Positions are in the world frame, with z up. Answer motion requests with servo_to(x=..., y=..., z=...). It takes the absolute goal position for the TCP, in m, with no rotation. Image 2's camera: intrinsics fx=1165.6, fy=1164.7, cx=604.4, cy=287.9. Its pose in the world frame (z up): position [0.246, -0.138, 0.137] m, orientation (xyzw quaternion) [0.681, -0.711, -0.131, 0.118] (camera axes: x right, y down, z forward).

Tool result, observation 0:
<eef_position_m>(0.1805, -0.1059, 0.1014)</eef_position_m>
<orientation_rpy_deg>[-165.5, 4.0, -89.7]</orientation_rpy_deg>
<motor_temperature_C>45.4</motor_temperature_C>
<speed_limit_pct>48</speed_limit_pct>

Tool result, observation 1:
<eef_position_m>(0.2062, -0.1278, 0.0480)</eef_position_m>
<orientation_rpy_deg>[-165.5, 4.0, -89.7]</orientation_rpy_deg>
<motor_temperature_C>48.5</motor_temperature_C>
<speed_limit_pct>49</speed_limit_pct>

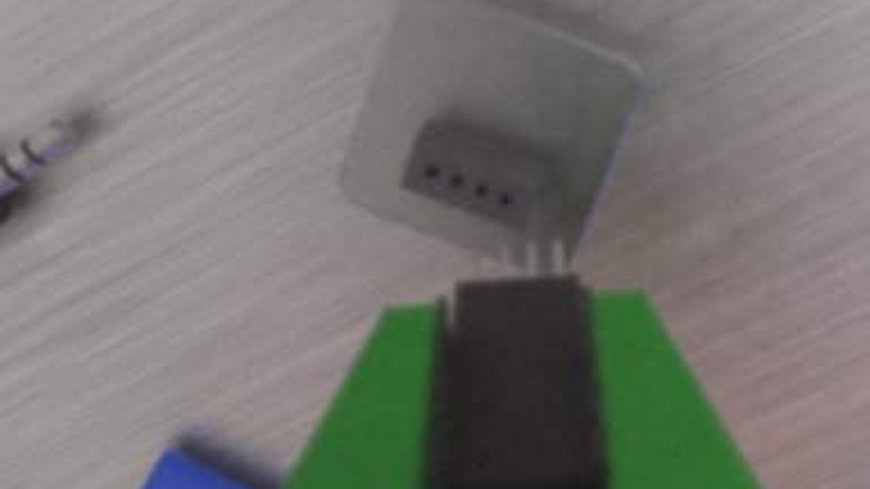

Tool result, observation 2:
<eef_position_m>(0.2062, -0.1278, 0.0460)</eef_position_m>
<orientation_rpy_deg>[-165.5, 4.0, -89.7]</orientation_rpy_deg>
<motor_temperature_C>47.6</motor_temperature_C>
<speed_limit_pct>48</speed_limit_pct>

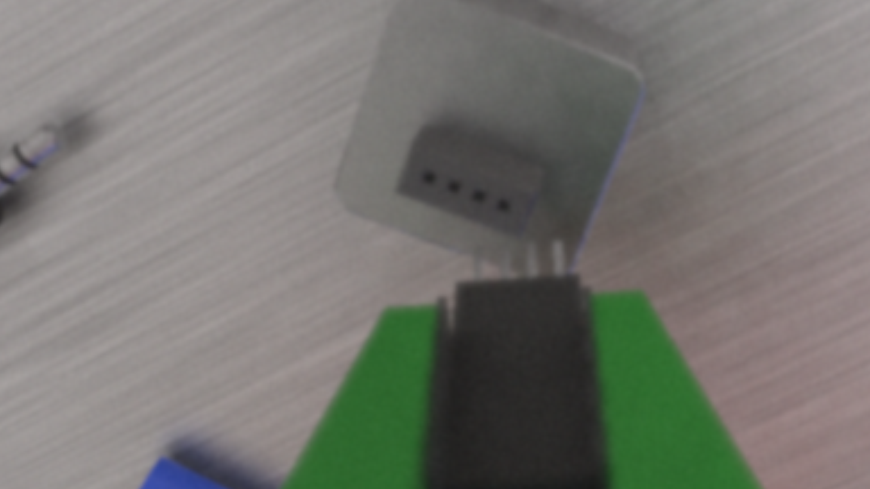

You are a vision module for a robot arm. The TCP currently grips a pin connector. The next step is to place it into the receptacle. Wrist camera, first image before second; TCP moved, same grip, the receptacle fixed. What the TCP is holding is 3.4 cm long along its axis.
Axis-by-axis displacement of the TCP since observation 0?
(0.0257, -0.0219, -0.0554)
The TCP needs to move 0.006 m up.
servo_to(x=0.2062, y=-0.1278, z=0.0520)
